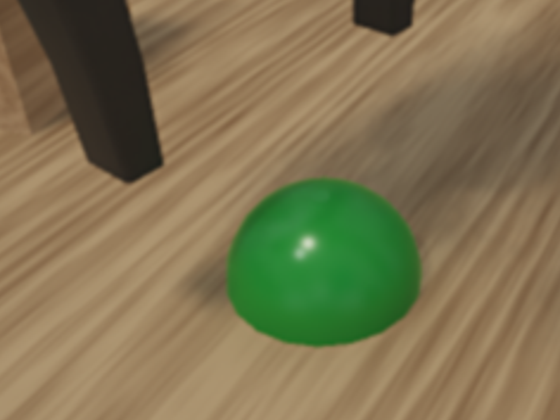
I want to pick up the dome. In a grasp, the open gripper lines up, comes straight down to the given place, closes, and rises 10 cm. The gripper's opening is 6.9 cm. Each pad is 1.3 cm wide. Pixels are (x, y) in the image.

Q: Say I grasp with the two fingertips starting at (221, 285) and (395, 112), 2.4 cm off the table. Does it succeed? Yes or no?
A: No
